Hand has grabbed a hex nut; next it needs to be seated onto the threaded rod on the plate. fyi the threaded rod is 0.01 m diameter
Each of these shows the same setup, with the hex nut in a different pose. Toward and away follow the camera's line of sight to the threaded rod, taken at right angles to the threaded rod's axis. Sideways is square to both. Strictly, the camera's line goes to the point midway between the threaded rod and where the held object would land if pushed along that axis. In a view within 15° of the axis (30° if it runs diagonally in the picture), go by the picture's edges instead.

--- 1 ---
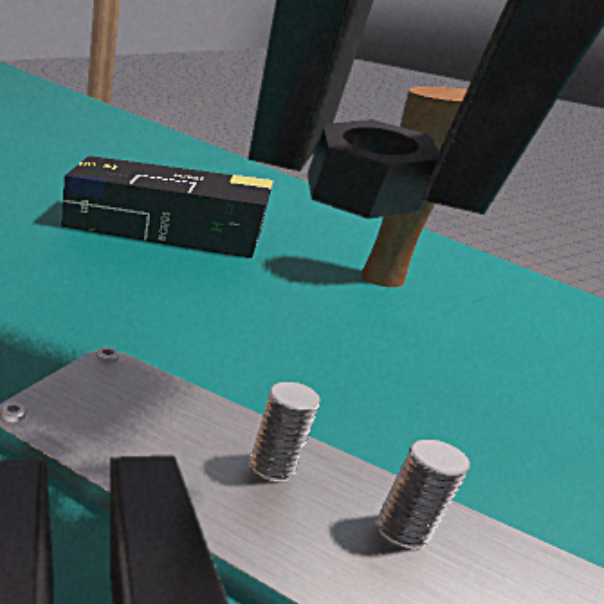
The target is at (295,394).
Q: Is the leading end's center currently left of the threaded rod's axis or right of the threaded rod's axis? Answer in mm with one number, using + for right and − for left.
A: 0.0
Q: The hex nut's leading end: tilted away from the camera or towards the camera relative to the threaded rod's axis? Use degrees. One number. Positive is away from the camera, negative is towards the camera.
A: +7
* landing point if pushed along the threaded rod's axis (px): (292,401)

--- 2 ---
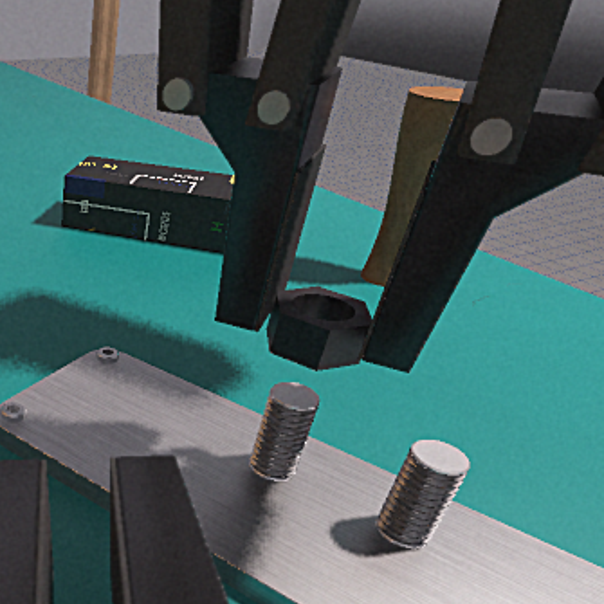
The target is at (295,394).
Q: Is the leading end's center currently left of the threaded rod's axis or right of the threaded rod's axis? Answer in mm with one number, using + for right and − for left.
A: 0.0
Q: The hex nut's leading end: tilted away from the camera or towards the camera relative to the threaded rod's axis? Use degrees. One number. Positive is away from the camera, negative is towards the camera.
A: 0
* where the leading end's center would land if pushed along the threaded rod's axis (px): (295,394)

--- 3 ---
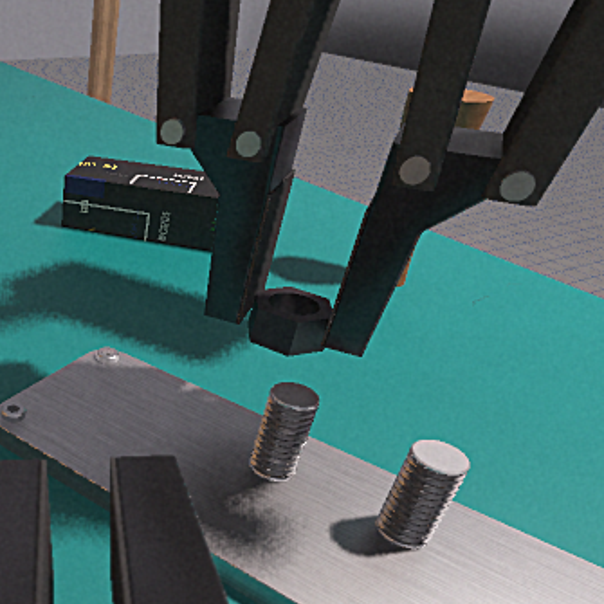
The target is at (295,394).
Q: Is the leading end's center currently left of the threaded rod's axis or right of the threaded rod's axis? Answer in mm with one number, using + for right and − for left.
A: -5.5
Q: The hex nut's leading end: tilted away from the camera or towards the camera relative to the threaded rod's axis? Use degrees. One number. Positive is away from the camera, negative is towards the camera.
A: 0
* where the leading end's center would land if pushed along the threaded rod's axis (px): (284,337)

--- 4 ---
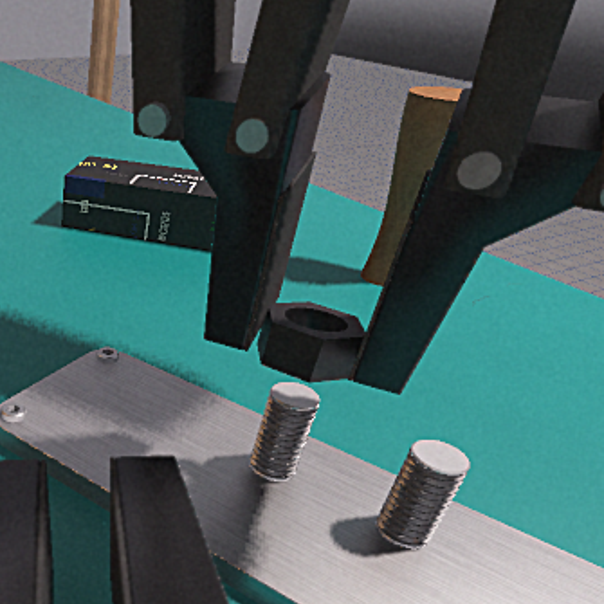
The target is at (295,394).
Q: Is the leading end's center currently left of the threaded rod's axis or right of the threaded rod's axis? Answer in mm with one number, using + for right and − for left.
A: -0.6
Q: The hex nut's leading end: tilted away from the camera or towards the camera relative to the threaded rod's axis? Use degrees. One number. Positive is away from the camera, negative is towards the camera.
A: -6
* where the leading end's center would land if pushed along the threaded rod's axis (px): (287,406)

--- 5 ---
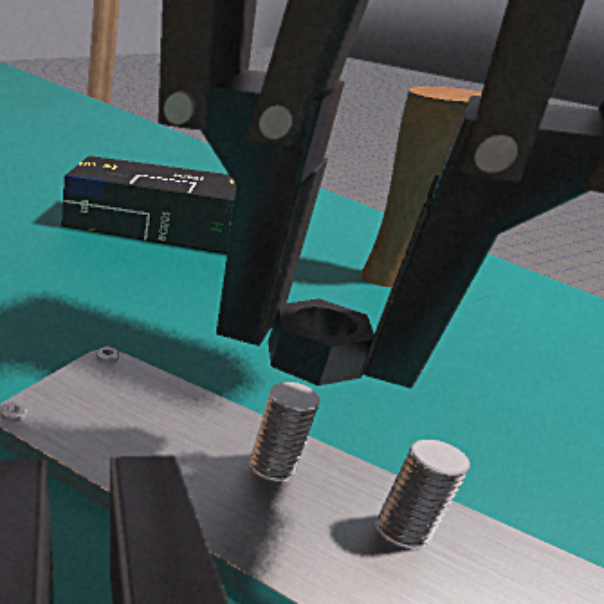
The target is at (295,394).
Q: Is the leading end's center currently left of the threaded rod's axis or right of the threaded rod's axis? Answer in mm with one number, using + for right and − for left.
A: +1.1
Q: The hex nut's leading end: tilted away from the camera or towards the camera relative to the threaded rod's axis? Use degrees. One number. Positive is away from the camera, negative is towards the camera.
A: +1
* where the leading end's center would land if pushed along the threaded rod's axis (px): (299,400)

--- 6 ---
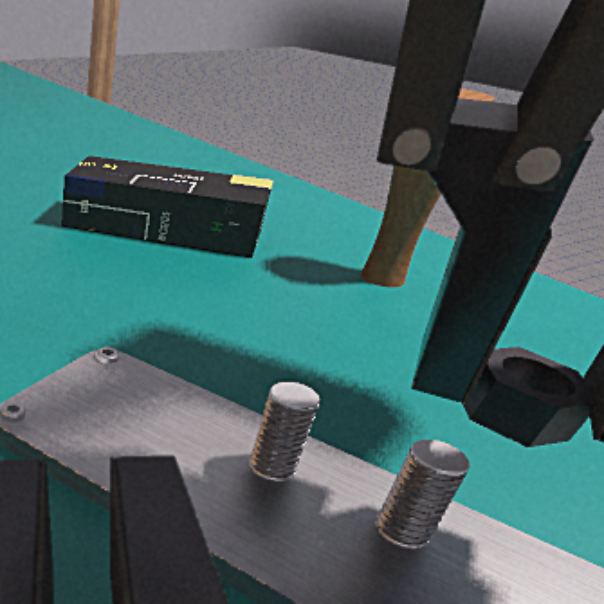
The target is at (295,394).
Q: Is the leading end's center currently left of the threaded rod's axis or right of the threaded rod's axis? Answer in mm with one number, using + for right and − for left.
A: +34.1
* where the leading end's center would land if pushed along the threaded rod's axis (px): (487,452)

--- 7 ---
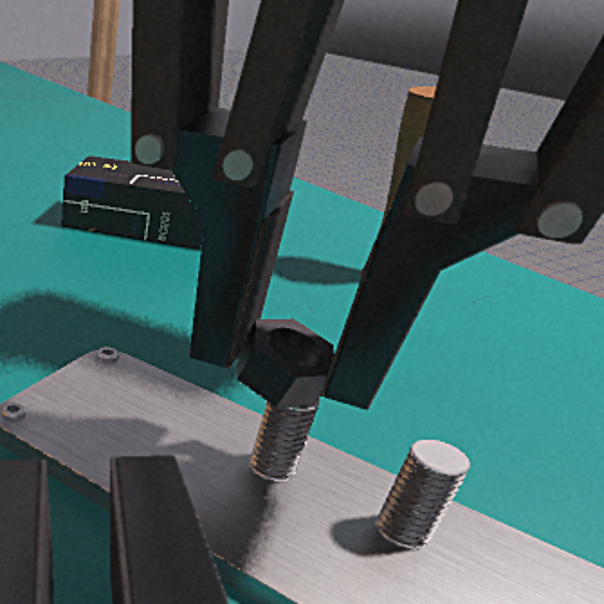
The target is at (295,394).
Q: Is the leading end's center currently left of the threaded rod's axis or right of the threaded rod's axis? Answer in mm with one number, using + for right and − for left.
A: -4.7
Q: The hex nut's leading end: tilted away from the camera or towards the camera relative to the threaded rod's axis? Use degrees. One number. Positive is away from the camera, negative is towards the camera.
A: +6
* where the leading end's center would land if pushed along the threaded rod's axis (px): (271,387)

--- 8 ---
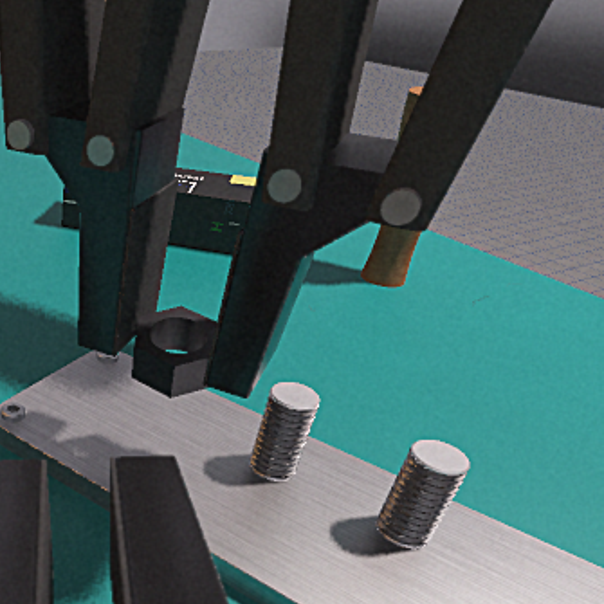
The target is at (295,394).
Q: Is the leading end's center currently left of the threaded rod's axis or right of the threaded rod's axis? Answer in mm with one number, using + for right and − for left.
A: -24.1
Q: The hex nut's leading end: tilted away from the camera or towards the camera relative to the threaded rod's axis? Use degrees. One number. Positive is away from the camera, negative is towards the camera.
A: +11
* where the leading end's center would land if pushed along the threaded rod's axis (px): (171,381)
